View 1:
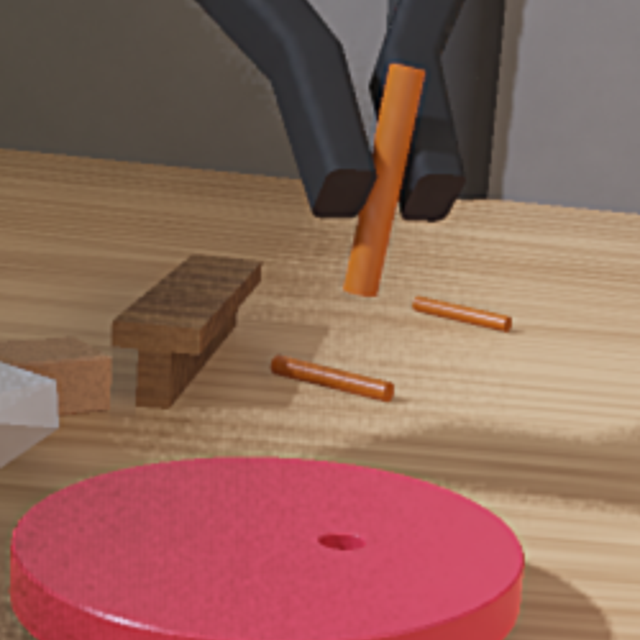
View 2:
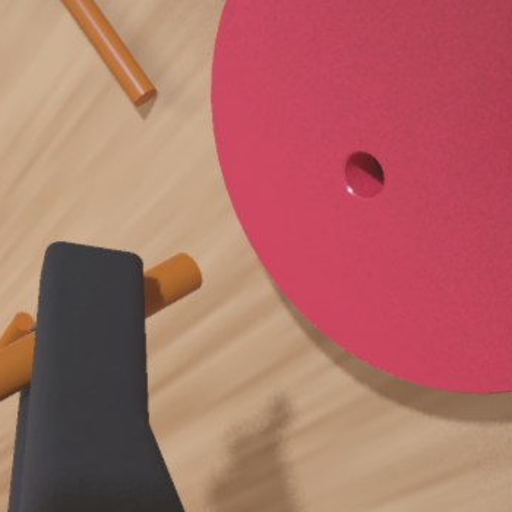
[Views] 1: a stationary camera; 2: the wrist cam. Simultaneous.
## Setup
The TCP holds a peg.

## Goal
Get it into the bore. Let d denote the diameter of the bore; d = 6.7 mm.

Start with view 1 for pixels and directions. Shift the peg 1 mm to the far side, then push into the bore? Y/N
No. That move goes the wrong way. Swing the peg's tail end 7° left, pivoting on its leading end. Move the peg 1 mm to the near side. Then slide it straight in.

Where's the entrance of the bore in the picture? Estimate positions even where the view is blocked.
(342, 540)

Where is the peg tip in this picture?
(360, 292)

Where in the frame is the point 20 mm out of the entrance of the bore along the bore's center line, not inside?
(353, 411)

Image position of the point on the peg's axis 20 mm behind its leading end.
(389, 155)

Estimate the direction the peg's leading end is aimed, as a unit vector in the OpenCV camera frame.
[-0.23, 0.96, 0.17]

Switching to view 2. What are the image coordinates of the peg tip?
(188, 271)

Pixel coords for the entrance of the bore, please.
(363, 176)

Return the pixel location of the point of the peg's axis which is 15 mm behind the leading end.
(91, 325)

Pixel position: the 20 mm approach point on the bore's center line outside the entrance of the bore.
(271, 219)

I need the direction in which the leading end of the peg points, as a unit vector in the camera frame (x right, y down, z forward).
[0.76, -0.43, 0.49]

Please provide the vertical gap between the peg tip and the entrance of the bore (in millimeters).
37

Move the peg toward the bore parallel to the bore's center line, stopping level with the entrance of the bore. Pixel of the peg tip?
(370, 182)

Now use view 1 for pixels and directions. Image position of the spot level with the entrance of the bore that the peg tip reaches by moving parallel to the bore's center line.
(340, 537)
